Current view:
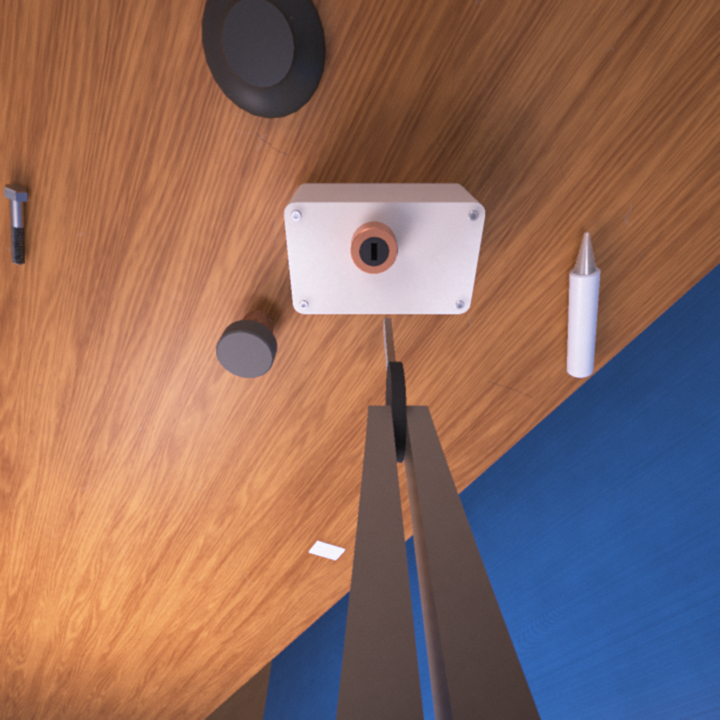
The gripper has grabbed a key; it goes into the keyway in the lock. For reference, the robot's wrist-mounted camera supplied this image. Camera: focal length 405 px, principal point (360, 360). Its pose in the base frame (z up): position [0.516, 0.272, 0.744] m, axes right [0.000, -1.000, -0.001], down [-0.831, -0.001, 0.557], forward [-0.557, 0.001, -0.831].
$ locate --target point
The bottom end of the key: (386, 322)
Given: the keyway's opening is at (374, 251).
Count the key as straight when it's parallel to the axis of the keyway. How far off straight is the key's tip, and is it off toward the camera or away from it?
3.6°, toward the camera
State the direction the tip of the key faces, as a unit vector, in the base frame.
[0.06, 0.00, -1.00]
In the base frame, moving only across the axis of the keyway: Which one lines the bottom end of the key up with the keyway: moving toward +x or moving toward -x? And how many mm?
+x, 9 mm
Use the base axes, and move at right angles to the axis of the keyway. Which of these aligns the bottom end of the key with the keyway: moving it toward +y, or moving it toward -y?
+y
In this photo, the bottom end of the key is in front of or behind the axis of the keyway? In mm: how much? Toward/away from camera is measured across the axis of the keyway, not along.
behind, 9 mm
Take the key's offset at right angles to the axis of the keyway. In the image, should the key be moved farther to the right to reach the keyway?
No
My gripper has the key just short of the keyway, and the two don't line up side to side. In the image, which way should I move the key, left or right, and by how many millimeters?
Left, 2 mm
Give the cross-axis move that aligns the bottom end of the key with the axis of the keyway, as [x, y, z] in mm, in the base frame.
[8.7, 3.3, 0.0]
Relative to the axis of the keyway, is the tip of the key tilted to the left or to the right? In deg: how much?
right, 0.6 degrees
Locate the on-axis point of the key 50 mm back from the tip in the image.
(396, 424)
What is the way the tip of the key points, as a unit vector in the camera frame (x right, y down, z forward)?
[0.00, -0.61, 0.79]
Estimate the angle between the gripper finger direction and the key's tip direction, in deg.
5.0 degrees
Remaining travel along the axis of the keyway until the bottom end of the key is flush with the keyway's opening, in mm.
50 mm
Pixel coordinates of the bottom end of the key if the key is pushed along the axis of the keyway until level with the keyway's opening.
(380, 270)
